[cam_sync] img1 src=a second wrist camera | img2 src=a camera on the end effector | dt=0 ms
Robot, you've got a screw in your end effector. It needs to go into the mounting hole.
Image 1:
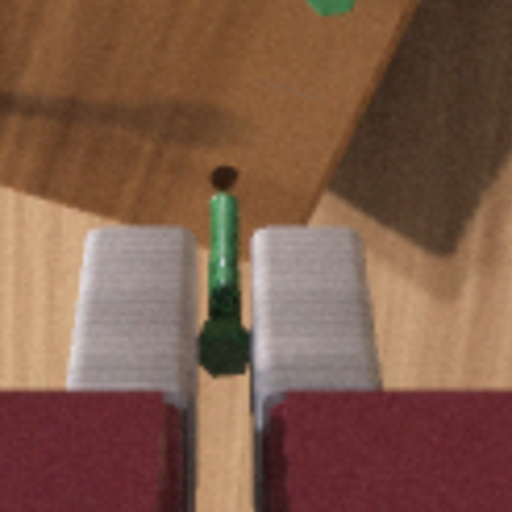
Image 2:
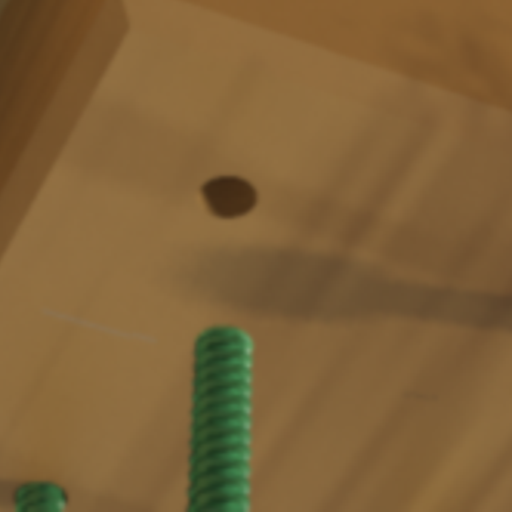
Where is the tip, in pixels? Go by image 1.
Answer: (224, 204)

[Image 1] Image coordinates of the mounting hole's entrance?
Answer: (225, 178)

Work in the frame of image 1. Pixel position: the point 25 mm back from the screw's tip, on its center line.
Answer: (224, 356)

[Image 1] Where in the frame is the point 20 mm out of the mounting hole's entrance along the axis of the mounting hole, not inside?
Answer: (223, 295)

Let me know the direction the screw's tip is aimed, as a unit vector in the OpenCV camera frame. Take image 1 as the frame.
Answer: [0.00, -0.60, 0.80]

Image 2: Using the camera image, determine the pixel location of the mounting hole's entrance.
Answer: (227, 197)

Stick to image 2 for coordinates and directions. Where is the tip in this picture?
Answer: (223, 341)

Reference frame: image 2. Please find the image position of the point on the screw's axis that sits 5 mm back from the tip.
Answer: (220, 441)

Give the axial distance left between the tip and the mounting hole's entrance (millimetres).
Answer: 7.2 mm

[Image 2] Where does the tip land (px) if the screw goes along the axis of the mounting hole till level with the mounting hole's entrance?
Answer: (225, 218)

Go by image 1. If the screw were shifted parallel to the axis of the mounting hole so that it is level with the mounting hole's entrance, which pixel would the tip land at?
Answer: (225, 165)

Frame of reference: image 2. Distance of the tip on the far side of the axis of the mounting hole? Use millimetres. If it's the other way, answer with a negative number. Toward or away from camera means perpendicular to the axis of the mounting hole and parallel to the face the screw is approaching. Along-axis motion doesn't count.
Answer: 1.6

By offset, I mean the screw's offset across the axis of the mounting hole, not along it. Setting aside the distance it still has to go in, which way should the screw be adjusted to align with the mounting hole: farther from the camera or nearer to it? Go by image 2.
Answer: Nearer

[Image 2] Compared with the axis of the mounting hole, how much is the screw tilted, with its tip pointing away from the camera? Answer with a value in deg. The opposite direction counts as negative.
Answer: -2

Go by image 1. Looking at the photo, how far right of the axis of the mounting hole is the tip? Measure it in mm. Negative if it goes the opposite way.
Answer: 0.0
